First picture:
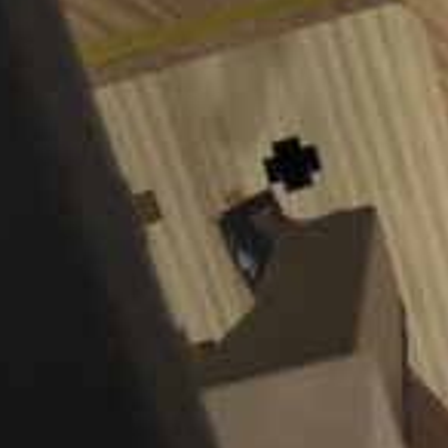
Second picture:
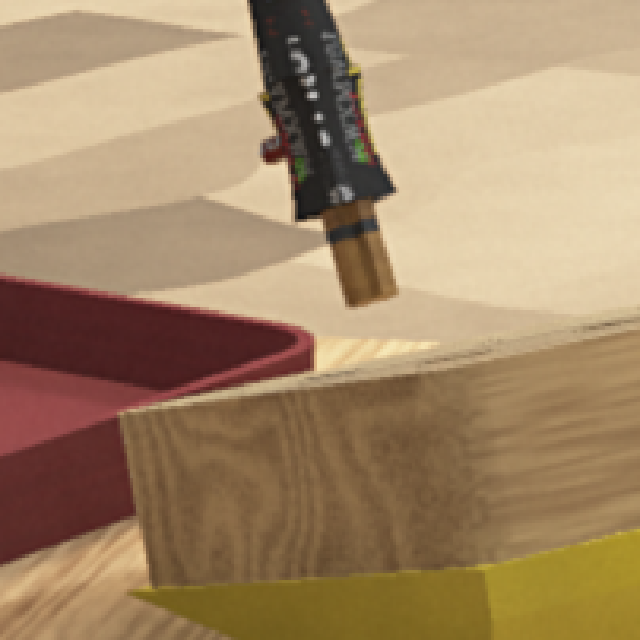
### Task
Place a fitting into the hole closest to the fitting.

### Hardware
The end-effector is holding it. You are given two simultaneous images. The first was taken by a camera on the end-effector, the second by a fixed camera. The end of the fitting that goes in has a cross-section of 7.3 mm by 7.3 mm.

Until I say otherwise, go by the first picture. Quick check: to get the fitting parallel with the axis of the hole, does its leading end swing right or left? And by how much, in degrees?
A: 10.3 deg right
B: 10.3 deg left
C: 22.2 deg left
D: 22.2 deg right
A
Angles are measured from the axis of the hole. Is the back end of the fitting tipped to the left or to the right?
right
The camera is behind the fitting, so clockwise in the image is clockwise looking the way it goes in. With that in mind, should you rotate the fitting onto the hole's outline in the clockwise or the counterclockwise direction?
Rotate it in the clockwise direction.
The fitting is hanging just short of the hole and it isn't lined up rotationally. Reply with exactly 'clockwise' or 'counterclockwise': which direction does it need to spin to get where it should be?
clockwise
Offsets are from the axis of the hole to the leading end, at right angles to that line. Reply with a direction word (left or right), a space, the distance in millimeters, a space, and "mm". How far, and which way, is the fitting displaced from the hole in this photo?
left 9.1 mm
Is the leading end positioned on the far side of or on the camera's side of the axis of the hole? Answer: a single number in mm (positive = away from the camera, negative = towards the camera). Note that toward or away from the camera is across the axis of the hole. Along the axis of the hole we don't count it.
3.7
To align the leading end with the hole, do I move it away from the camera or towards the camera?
Towards
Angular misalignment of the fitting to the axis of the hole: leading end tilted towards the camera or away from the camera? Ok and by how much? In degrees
Away, 1.6 deg
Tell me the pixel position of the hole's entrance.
[292, 164]
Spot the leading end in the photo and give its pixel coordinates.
[239, 211]
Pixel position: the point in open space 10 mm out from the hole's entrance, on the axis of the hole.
[296, 182]
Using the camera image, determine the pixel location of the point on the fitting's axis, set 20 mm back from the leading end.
[267, 248]
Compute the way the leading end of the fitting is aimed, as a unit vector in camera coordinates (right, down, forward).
[-0.32, -0.22, 0.92]
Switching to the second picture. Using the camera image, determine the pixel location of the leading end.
[373, 300]
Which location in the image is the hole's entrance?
[331, 375]
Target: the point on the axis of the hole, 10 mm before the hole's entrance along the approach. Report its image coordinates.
[318, 302]
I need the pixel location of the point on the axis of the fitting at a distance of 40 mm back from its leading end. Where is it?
[291, 18]
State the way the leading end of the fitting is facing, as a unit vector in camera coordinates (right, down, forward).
[0.27, 0.96, -0.05]
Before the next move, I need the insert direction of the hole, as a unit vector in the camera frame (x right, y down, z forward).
[0.19, 0.98, 0.11]
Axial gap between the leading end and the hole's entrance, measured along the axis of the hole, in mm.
9.0 mm
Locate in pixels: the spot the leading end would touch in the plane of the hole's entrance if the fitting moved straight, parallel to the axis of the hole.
[384, 366]
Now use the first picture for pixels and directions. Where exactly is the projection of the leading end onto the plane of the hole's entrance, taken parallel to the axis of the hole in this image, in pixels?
[238, 193]
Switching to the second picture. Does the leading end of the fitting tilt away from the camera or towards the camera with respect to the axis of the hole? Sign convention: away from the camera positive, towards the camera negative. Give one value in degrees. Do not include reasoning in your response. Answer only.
-8.5
